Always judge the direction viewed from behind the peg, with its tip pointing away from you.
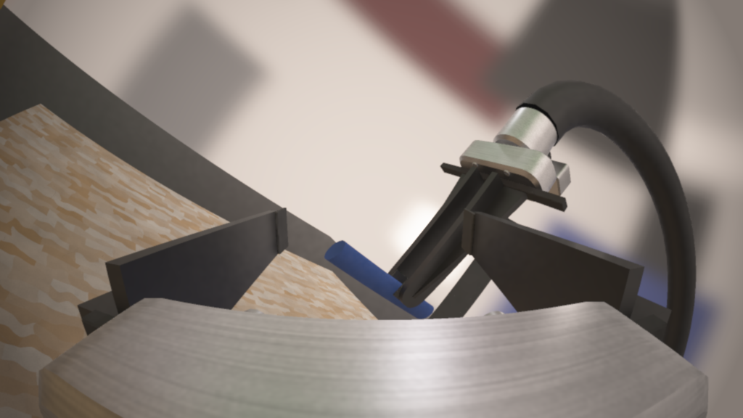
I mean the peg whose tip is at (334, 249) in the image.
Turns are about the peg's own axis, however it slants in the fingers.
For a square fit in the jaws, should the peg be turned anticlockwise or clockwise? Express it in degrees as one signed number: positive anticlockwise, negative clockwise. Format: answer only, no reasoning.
-30
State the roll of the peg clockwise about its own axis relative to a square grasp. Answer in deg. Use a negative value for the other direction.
-30
